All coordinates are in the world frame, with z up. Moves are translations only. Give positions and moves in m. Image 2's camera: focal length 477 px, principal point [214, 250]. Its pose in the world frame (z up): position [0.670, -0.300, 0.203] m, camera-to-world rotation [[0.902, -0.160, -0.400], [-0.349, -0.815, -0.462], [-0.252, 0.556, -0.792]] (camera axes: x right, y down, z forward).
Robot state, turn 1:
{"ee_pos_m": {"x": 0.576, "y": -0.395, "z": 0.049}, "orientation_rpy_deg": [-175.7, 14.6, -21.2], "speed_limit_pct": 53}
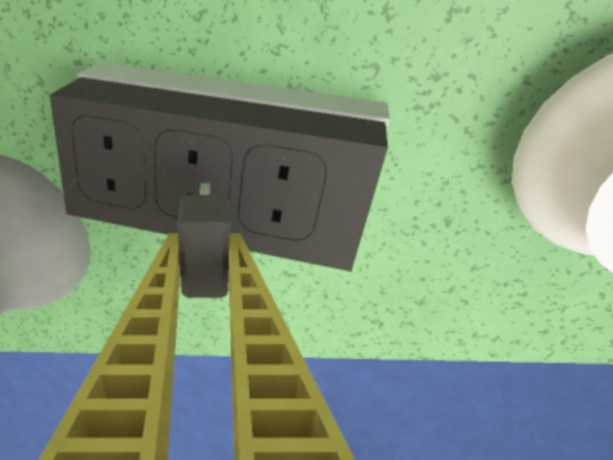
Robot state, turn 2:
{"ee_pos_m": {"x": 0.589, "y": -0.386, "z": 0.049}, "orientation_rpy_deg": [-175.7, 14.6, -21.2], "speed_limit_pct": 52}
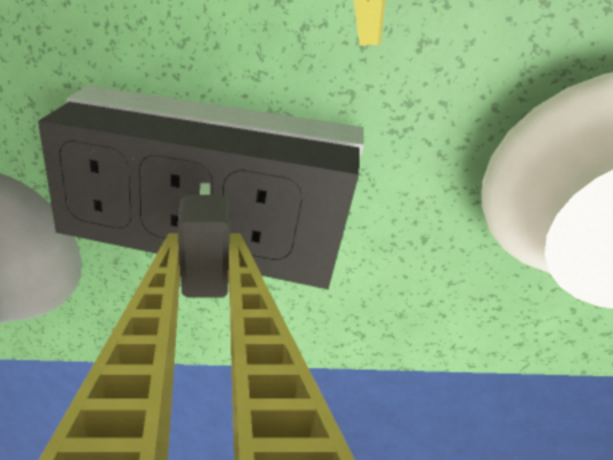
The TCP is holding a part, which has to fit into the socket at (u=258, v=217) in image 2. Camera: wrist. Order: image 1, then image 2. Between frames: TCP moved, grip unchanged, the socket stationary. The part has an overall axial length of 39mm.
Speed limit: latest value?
52%

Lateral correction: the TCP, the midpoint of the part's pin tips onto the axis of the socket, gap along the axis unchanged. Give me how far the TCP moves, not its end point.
{"x": 0.018, "y": -0.015, "z": 0.000}

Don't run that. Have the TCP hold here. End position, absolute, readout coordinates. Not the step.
{"x": 0.589, "y": -0.386, "z": 0.049}
